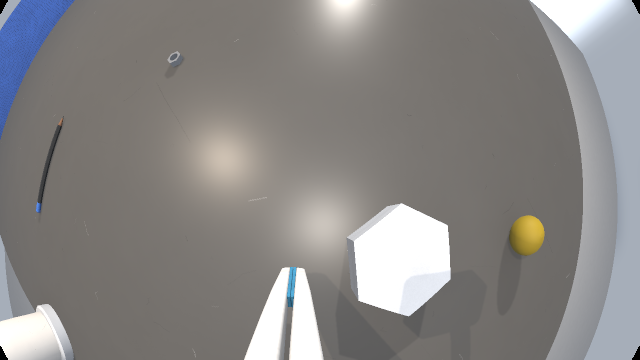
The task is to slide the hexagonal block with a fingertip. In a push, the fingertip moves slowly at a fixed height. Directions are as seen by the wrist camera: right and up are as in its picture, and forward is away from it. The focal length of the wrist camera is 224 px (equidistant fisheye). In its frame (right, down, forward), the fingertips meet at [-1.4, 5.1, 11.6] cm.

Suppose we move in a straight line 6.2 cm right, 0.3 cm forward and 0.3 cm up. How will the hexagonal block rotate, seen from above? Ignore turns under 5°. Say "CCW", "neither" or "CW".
neither

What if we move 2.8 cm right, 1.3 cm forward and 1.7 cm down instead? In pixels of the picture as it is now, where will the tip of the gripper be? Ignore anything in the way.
[341, 288]

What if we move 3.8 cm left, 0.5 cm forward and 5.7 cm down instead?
[243, 337]

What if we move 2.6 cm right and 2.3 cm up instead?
[342, 232]
